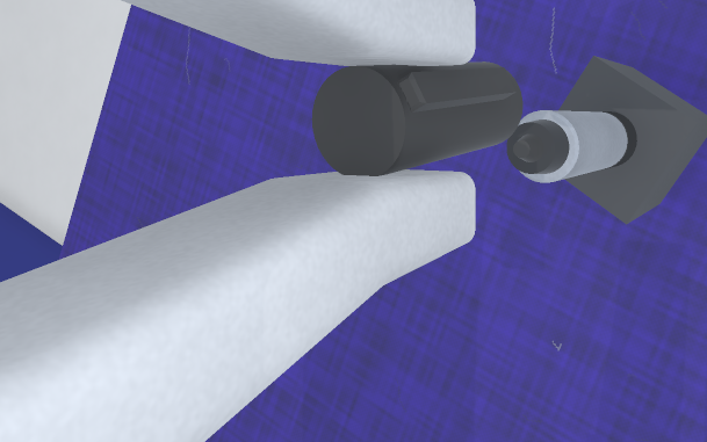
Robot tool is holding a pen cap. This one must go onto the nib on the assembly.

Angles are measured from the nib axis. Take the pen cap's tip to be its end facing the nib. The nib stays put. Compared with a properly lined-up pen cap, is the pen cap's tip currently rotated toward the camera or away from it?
The tip is rotated 3° toward the camera.
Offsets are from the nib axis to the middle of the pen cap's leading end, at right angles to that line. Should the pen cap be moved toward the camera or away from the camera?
toward the camera
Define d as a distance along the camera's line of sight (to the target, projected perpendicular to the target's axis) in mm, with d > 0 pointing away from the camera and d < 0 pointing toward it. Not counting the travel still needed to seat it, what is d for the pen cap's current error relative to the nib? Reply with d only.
2.4
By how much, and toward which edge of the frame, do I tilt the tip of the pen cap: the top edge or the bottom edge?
5° toward the bottom edge
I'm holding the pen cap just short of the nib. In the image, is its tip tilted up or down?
Up
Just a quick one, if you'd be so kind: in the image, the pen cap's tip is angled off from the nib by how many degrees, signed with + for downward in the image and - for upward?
-5°
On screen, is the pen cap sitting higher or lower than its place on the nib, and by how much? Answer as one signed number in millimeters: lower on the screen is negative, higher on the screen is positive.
+8.2 mm
